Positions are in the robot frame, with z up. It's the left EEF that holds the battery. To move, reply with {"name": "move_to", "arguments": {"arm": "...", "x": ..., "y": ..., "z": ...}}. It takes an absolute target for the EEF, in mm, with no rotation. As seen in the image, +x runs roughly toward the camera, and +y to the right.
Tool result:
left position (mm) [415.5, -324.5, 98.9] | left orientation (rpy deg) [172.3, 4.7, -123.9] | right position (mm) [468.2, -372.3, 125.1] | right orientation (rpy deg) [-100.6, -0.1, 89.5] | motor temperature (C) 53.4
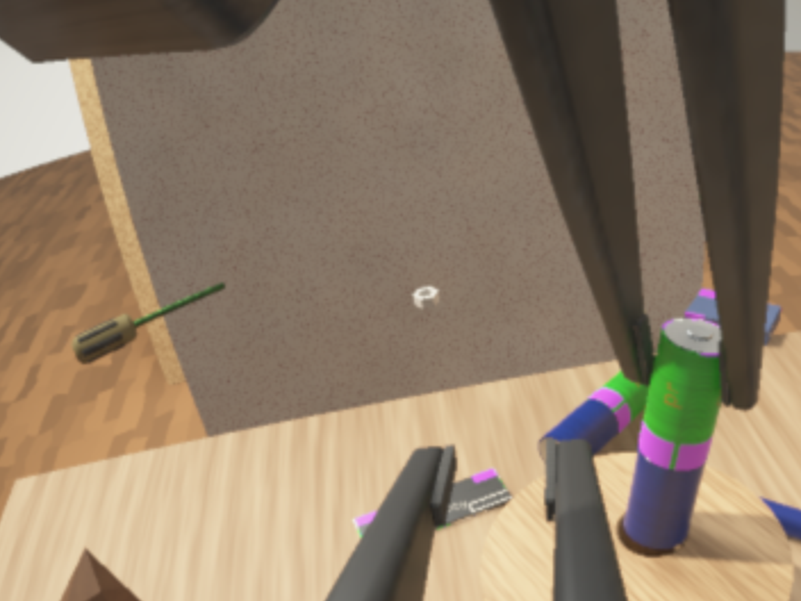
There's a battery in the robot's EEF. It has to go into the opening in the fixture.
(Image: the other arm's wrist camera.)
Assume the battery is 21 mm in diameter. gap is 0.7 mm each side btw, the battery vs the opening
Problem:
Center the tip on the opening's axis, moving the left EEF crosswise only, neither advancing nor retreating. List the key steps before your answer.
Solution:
Now at [415.5, -324.5, 98.9]
Move by [-0.5, -1.0, 0.0]
x: 415.5 - 0.5 = 415.0
y: -324.5 - 1.0 = -325.5
z: 98.9 + 0.0 = 98.9
=> {"name": "move_to", "arguments": {"arm": "left", "x": 415.0, "y": -325.5, "z": 98.9}}
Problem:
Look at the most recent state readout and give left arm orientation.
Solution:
[172.3, 4.7, -123.9]
